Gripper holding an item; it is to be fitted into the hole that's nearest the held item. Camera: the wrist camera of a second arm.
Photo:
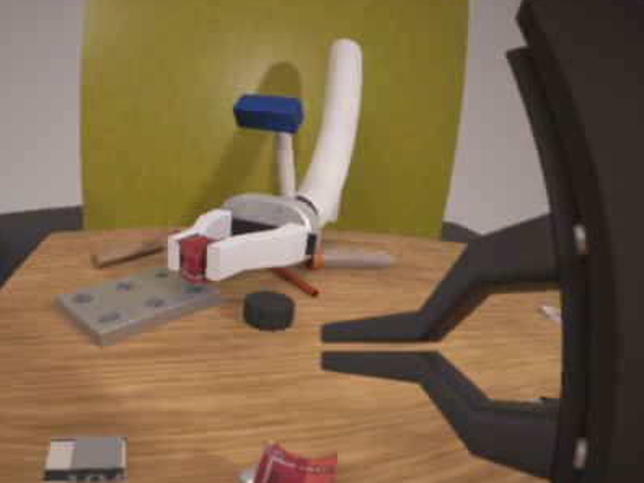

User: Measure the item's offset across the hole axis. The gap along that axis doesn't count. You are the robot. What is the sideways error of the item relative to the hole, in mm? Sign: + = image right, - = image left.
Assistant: +2.8 mm
